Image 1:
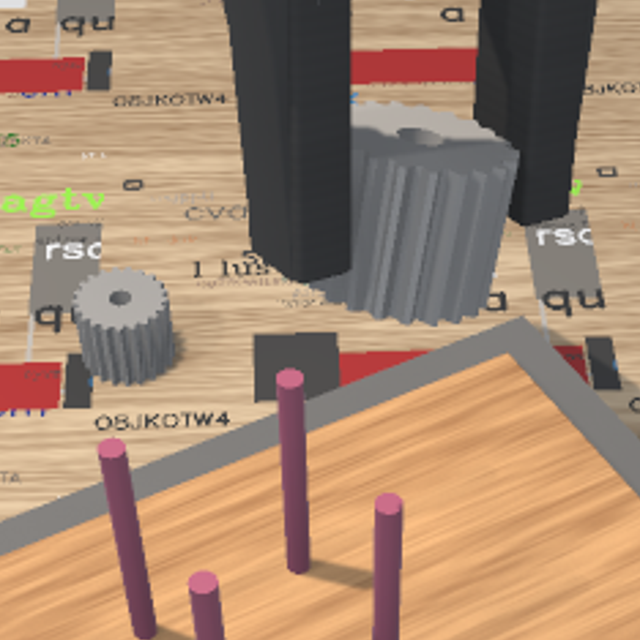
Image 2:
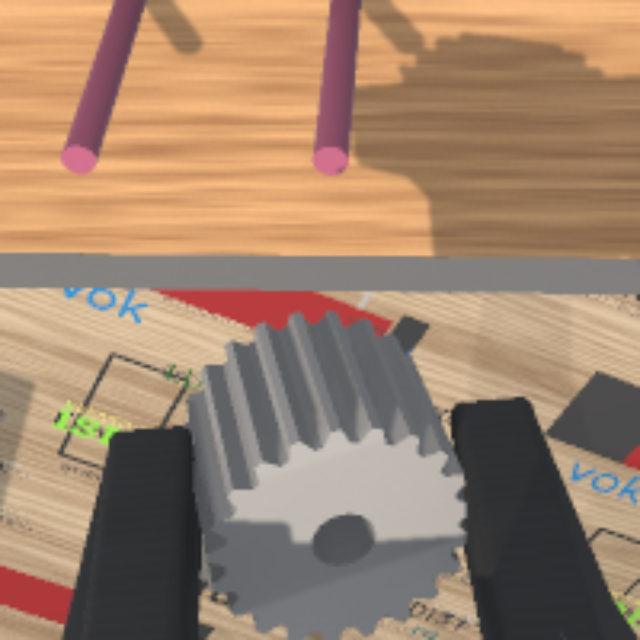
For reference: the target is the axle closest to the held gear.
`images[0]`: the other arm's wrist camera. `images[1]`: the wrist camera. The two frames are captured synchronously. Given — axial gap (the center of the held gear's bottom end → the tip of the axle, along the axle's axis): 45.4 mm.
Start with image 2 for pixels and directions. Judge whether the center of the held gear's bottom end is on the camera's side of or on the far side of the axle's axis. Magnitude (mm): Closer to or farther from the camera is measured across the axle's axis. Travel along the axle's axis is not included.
Far side, 0.6 mm
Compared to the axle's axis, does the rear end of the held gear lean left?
No
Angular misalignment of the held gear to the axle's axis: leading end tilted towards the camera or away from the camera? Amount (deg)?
Away, 12 degrees
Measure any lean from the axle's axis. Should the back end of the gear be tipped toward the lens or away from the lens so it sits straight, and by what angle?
Away from the lens, 12°
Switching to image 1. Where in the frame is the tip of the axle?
(389, 503)
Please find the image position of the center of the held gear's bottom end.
(394, 283)
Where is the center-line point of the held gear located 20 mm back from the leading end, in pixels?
(420, 140)
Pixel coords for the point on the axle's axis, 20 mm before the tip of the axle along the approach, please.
(391, 414)
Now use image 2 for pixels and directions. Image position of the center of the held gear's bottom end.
(304, 413)
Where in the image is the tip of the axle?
(330, 161)
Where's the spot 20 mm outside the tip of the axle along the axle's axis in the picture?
(321, 258)
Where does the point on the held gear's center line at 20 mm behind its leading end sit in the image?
(342, 536)
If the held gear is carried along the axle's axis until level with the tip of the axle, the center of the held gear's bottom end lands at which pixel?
(328, 164)
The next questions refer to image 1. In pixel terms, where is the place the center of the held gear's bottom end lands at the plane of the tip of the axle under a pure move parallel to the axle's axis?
(389, 506)
